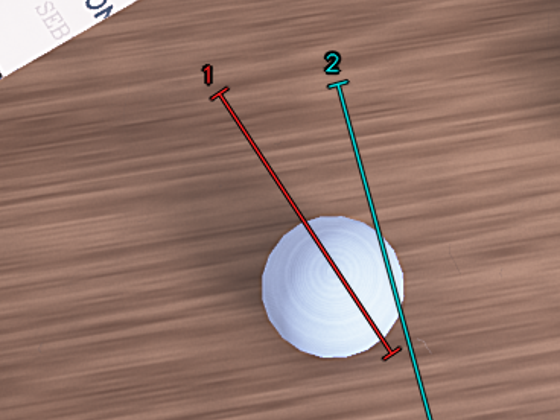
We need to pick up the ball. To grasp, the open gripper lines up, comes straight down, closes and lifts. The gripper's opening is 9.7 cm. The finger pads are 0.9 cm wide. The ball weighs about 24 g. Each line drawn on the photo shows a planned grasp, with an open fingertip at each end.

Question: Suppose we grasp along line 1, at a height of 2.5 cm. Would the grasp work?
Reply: Yes
